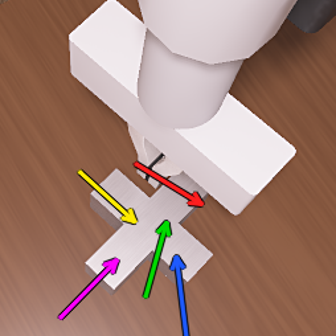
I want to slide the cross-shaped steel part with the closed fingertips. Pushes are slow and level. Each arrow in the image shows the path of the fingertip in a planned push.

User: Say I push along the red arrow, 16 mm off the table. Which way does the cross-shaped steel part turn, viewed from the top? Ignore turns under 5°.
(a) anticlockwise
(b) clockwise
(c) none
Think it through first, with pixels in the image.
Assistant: The push goes from [136, 163] to [201, 203].
In the image, it goes mostly right.
The center of mass is at [148, 229].
The push's line passes above the center of mass.
Pushing right, above the center of mass, turns it clockwise.
Answer: b
